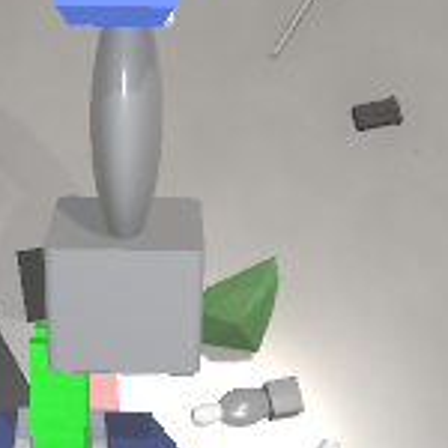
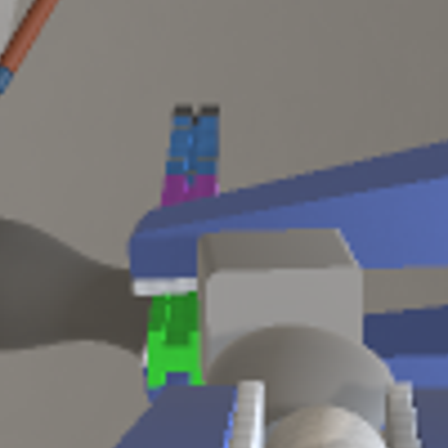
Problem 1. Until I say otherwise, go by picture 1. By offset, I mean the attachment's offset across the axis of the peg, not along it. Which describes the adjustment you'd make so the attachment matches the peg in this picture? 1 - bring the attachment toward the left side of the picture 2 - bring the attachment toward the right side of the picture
1

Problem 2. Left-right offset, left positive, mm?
-7.4 mm

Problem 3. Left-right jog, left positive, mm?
7.4 mm

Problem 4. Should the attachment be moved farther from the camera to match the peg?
Yes

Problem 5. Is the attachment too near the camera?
Yes

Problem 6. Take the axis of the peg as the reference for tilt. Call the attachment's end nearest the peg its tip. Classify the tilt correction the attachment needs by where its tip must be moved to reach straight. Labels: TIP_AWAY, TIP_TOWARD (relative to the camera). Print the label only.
TIP_TOWARD

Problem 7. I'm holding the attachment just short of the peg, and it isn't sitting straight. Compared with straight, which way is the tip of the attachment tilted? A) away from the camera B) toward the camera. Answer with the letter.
A
